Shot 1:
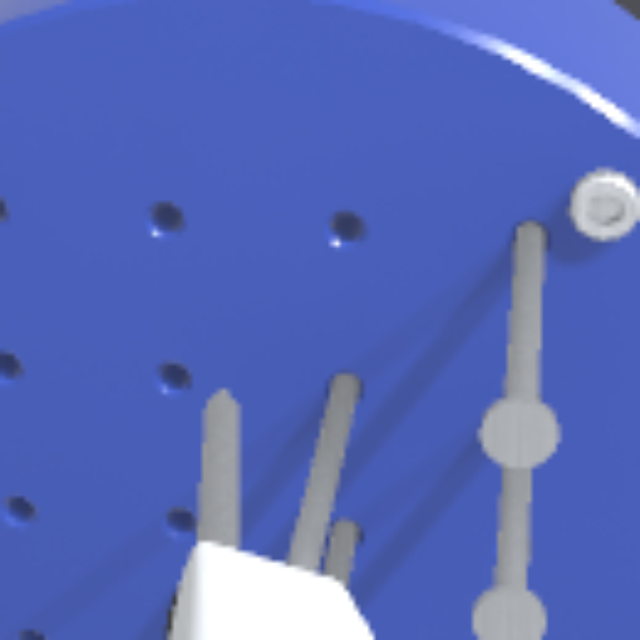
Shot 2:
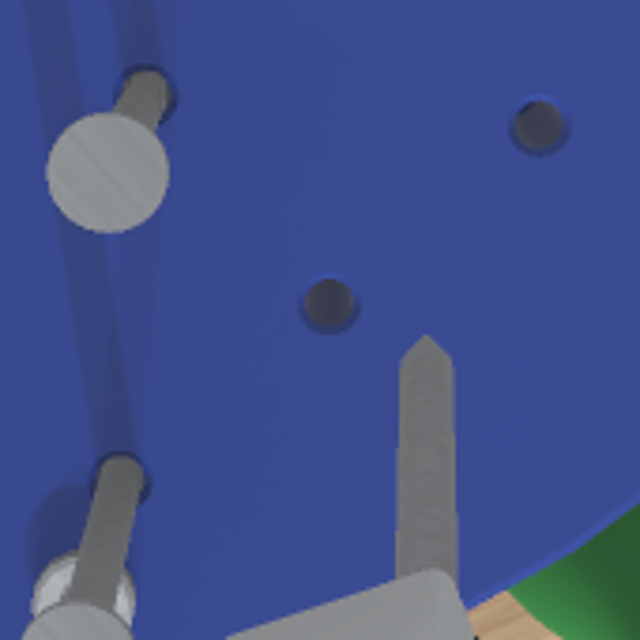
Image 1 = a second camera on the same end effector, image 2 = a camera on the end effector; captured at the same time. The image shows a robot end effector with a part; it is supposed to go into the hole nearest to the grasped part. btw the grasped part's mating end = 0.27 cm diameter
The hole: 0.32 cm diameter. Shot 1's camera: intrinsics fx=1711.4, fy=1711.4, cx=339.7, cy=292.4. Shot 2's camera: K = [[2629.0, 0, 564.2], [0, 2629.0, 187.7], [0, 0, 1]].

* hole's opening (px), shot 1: (345, 229)
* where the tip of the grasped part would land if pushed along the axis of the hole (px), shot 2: (400, 240)
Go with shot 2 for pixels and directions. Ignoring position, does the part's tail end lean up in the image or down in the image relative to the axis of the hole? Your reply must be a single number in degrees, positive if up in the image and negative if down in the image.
-11.6
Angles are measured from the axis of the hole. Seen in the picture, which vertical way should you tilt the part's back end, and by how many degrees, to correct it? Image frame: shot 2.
Up, 11.6°
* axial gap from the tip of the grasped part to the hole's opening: 32.2 mm
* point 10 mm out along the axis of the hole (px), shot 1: (332, 274)
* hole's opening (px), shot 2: (329, 303)
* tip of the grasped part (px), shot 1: (223, 390)
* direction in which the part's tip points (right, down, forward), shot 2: [-0.05, -0.34, 0.94]
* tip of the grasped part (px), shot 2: (426, 338)
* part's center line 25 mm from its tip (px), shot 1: (217, 535)
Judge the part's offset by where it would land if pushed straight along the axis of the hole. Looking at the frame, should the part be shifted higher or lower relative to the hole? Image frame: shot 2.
Lower
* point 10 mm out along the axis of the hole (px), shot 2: (332, 334)
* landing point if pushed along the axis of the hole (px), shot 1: (282, 228)
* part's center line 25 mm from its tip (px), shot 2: (426, 560)
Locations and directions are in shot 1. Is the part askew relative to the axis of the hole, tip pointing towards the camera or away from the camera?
away
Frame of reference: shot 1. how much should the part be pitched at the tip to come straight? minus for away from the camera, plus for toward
+9.5°
